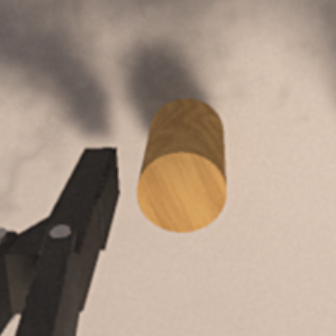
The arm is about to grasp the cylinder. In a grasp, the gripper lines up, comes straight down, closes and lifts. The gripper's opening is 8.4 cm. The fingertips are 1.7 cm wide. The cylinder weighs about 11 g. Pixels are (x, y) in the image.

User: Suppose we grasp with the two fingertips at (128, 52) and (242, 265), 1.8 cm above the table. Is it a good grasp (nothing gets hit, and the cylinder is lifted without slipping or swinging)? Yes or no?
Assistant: Yes
